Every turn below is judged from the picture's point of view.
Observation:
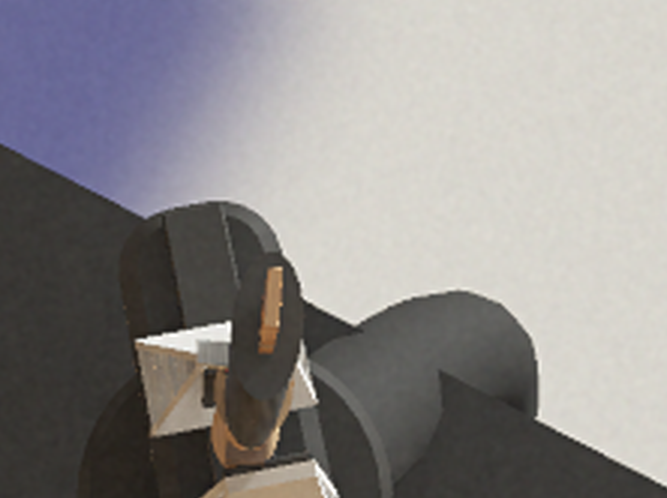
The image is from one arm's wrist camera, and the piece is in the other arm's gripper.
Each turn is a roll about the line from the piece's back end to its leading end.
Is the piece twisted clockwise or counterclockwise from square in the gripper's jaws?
clockwise
